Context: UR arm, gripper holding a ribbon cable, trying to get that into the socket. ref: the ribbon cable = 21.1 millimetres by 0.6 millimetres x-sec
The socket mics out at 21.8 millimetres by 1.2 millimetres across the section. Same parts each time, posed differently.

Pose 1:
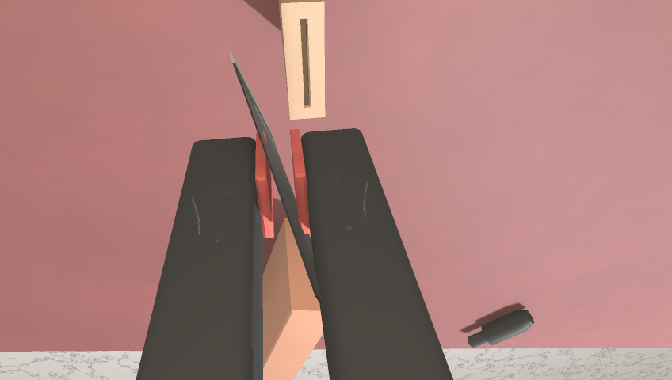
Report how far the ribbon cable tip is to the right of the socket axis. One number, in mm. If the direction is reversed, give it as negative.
-13

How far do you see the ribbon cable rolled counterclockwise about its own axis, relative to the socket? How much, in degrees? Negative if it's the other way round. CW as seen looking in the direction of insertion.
15

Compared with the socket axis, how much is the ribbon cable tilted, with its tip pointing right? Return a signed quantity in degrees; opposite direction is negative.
-12

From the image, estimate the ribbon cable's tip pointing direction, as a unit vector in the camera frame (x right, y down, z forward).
[-0.33, -0.71, 0.62]

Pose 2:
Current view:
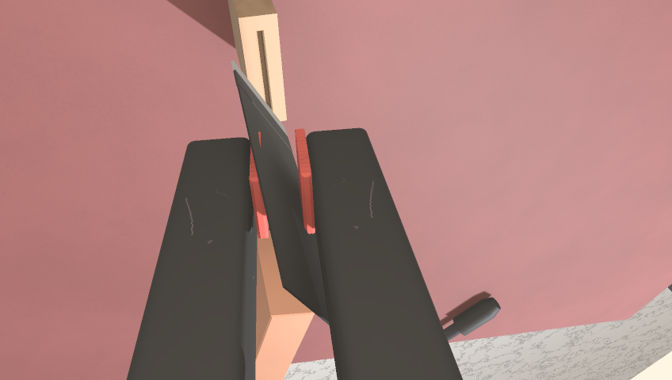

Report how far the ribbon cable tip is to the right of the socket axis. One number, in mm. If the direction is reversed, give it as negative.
-3

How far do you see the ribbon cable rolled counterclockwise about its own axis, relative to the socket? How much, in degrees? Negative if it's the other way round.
26

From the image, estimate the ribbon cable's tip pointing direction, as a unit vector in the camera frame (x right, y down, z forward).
[-0.26, -0.67, 0.70]

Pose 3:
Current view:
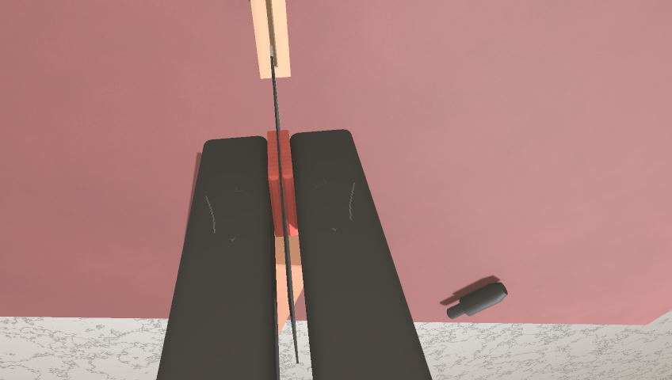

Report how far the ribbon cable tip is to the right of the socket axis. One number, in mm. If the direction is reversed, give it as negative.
0

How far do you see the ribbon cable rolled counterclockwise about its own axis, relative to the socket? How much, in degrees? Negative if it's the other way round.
0

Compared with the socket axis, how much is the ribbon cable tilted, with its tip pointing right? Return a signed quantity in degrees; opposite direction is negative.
0

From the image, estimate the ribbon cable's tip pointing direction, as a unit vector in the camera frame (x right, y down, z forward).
[-0.13, -0.74, 0.66]
